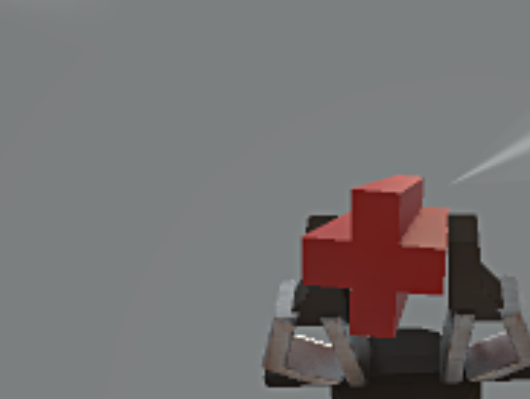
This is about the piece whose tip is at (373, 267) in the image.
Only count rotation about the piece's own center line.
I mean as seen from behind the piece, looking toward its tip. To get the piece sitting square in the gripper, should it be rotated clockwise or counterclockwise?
clockwise

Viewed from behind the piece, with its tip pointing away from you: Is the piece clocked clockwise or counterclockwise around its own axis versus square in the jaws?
counterclockwise

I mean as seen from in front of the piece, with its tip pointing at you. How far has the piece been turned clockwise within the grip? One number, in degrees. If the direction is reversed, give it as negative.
5.6

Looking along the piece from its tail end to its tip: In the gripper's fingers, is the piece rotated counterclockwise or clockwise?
counterclockwise
